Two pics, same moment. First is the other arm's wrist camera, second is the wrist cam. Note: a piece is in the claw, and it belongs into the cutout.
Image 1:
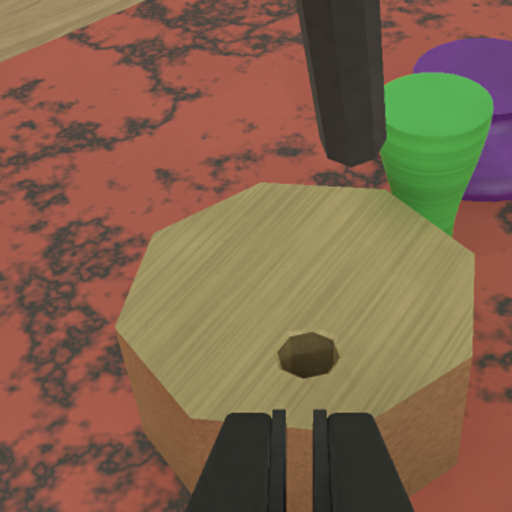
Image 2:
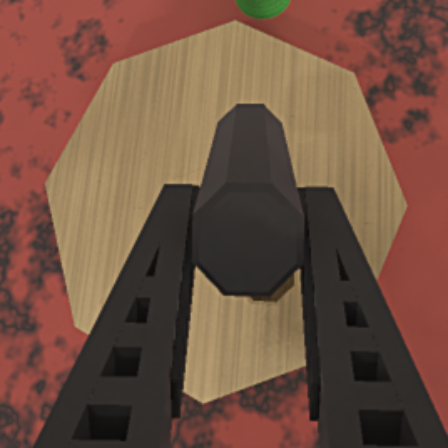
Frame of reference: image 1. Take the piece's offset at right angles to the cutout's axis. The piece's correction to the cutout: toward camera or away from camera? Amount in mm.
Toward camera, 22.2 mm.
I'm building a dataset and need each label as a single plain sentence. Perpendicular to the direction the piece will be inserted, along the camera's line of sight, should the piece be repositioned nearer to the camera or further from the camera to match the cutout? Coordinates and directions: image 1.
It should be repositioned nearer to the camera.
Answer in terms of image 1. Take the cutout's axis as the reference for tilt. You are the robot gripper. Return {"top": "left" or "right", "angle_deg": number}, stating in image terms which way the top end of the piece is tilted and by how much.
{"top": "left", "angle_deg": 4}
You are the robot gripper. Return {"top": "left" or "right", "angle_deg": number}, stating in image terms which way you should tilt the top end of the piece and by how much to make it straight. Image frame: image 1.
{"top": "right", "angle_deg": 4}
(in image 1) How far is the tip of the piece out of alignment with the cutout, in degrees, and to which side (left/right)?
4 degrees, right
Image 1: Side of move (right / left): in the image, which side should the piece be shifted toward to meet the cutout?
Left
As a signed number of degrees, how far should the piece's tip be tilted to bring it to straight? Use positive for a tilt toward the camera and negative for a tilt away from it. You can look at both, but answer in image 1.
+22°
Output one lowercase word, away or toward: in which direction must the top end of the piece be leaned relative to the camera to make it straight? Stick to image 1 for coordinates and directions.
away
